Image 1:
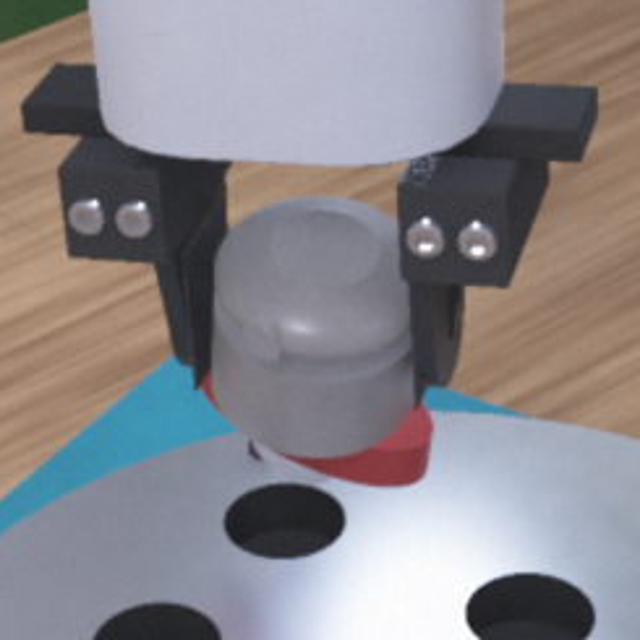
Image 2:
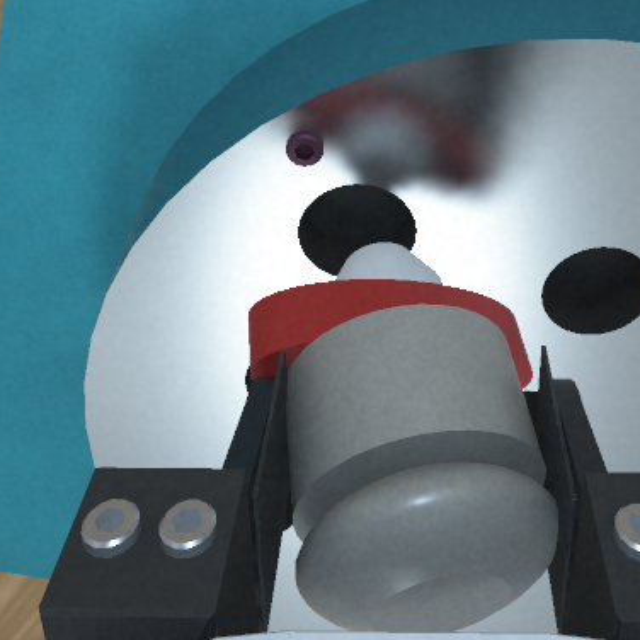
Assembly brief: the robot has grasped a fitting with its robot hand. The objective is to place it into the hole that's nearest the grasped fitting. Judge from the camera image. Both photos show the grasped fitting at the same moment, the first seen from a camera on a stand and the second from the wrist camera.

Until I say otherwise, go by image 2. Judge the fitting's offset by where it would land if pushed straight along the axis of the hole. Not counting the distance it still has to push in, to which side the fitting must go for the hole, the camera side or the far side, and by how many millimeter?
To the far side, 2.9 mm.
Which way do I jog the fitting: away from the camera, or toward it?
away
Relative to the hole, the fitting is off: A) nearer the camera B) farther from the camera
A
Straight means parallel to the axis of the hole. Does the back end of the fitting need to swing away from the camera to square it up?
No
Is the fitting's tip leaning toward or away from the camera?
It's leaning toward the camera.
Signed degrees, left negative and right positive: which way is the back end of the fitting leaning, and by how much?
+8°
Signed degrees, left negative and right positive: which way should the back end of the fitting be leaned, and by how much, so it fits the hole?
-8°
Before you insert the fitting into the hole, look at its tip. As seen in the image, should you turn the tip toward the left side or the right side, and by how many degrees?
The right side, 8 degrees
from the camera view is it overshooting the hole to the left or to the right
to the right
